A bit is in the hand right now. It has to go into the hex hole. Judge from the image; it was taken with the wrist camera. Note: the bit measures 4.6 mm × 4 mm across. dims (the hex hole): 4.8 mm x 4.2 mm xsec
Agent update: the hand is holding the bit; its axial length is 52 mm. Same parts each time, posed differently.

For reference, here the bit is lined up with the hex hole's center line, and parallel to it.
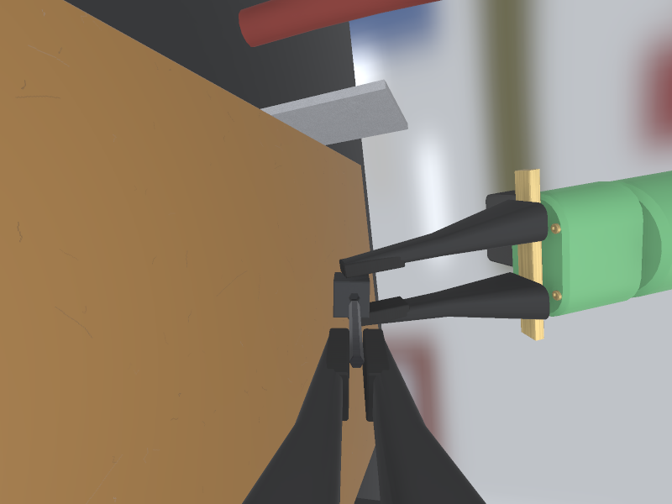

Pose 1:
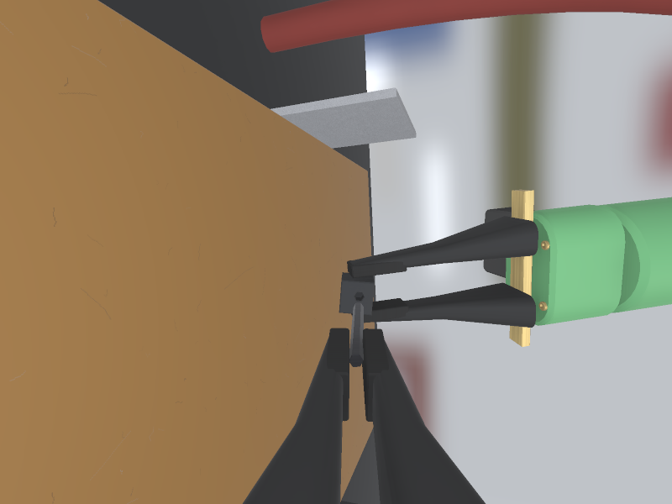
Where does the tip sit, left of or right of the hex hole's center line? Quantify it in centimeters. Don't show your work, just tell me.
0.0 cm
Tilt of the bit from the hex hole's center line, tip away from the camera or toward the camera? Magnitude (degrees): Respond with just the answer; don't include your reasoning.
away, 1.1 deg
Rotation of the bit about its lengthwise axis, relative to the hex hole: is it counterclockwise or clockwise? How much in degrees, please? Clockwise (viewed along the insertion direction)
counterclockwise, 8.5 deg
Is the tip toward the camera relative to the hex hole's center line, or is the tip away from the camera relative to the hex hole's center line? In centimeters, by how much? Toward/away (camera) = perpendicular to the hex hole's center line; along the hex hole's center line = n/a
toward, 0.4 cm
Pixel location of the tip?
(358, 307)
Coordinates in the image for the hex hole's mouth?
(359, 296)
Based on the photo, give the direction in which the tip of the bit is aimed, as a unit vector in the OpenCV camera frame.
[0.07, -0.17, 0.98]
